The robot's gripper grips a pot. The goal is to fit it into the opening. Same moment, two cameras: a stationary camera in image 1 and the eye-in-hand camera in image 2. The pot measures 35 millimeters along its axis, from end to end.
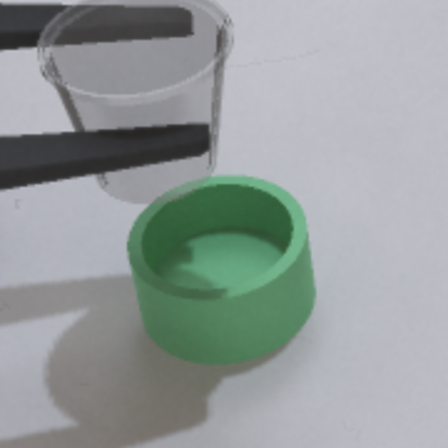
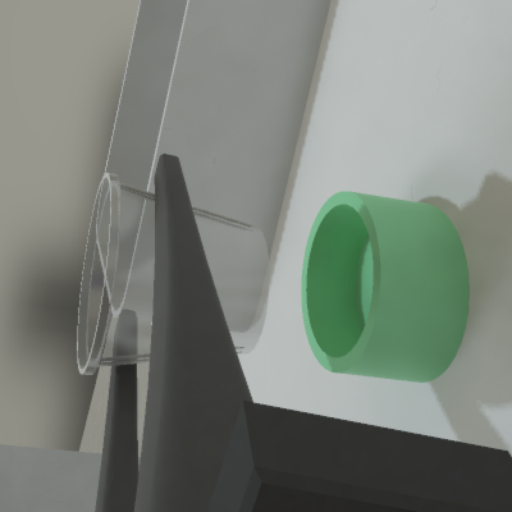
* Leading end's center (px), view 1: [156, 164]
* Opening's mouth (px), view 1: [217, 235]
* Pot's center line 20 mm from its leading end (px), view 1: [144, 94]
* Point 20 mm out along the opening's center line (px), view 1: [206, 171]
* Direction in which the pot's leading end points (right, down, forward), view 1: [0.03, 0.81, 0.59]
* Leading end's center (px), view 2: [248, 288]
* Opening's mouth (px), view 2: [336, 278]
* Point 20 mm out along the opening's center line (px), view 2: [259, 268]
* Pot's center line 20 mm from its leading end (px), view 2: [161, 278]
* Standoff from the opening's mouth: 25.5 mm
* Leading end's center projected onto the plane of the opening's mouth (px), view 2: [354, 302]
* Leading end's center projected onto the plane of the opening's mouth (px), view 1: [172, 246]

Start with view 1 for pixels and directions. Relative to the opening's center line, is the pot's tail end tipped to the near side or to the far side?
Far side

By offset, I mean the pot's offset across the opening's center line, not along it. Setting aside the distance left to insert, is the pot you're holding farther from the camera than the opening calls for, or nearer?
Nearer

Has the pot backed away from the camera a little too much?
No

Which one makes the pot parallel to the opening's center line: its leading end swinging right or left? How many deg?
1° right
